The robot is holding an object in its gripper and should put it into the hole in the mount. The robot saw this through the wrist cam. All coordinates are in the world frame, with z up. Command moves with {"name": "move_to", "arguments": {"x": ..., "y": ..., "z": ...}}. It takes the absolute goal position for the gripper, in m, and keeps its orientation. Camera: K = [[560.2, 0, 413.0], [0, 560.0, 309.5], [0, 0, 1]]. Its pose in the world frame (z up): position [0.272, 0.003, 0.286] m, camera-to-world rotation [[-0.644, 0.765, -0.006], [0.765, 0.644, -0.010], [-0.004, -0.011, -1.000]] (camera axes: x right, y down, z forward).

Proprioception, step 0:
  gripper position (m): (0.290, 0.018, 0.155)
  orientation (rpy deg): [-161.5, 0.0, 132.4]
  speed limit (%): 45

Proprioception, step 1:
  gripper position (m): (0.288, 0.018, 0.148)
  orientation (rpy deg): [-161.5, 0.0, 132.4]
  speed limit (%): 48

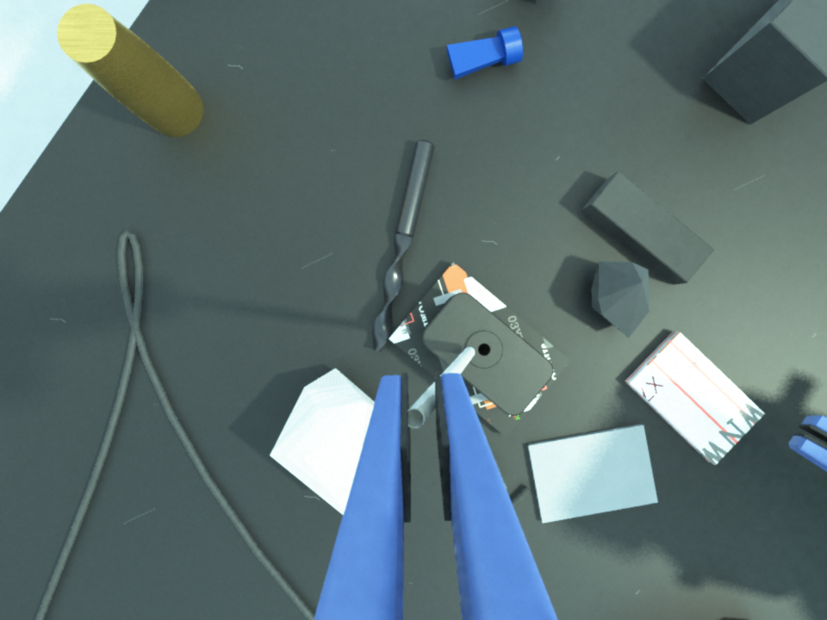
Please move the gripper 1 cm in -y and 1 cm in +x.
{"name": "move_to", "arguments": {"x": 0.298, "y": 0.008, "z": 0.148}}
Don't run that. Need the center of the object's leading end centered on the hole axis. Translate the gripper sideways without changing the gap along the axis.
{"name": "move_to", "arguments": {"x": 0.283, "y": 0.023, "z": 0.148}}
